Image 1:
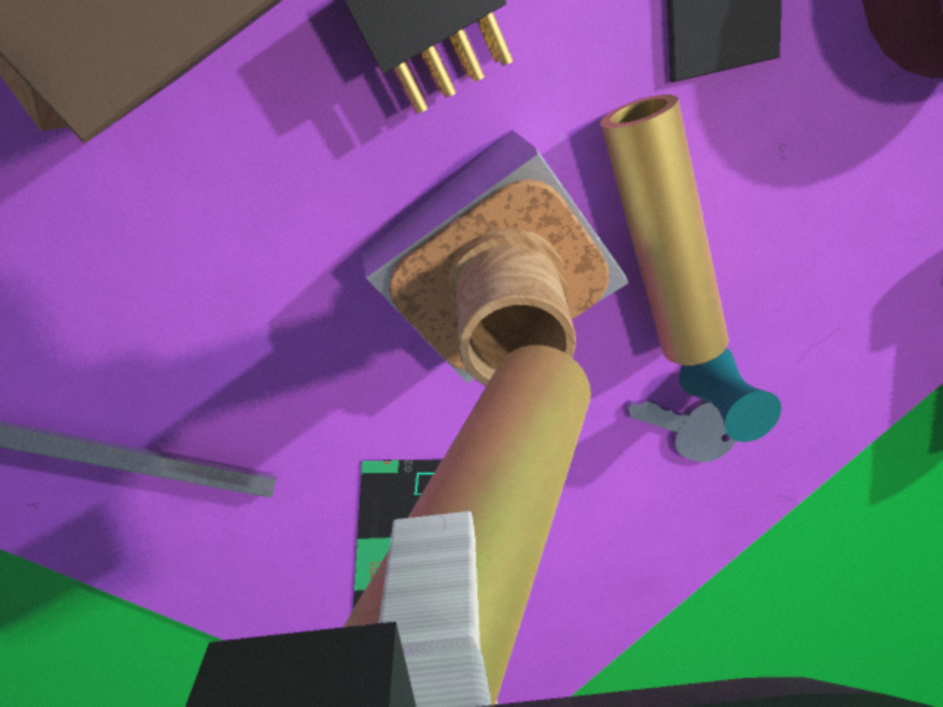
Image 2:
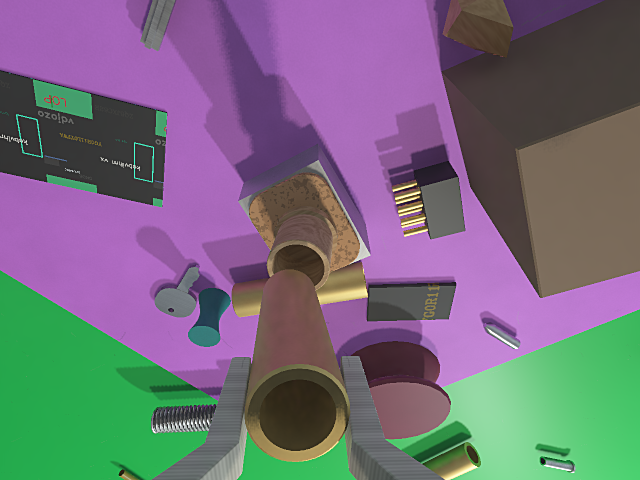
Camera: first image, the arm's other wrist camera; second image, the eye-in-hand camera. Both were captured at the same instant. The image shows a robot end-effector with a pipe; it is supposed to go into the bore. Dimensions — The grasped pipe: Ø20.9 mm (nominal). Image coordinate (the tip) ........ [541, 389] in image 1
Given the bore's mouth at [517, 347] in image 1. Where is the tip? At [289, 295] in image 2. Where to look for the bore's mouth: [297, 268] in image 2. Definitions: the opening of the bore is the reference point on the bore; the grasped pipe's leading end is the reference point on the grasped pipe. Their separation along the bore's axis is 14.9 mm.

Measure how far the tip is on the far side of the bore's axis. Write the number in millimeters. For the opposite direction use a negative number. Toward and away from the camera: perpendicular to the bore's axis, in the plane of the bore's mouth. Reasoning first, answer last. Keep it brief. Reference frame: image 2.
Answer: Image 2: tip at [289, 295], bore at [297, 268]
Image 1: tip at [541, 389], bore at [517, 347]
Let g be the gap along the axis, d the offset away from image 2's camera, and s the offset to the right in image 2
s ≈ -0.6 mm
In image 2 it looks 11.2 mm out along the axis: 0.54 g + 0.84 d = 11.2
In image 1 it looks 3.4 mm across the axis (right is positive): 0.96 d + 0.27 s = 3.4
Solving: g = 15.0 mm, d = 3.7 mm
Answer: +3.7

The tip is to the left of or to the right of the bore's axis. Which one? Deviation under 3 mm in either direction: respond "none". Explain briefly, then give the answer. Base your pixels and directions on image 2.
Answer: Tip at [289, 295], bore at [297, 268]
Gap along the axis ≈ 14.9 mm
Pushed straight in, it lands at [294, 274]
Its miss has a component of 1.4 px left
Scale that way ≈ 2.37 px/mm
Offset = 1.4 / 2.37 = 0.6 mm
Answer: none

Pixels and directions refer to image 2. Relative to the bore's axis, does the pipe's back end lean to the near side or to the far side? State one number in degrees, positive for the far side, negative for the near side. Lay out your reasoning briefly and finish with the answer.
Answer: If it were straight, the pipe would be seen about 36° from end-on
It's seen about 17° from end-on
Its back end leans 36 - 17 = 19° to the near side, so its tip points to the far side
Answer: -19

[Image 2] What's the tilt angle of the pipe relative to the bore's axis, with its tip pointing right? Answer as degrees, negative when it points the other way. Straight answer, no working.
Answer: -6
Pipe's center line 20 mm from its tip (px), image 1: [518, 440]
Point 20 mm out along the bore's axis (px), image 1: [526, 401]
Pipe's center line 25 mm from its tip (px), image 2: [291, 318]
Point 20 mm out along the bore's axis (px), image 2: [290, 295]
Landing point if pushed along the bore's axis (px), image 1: [533, 350]

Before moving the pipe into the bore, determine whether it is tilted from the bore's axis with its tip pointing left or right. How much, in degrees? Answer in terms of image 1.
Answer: Right, 18 degrees

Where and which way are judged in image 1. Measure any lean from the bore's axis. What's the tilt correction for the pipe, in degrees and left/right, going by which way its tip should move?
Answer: 18° left
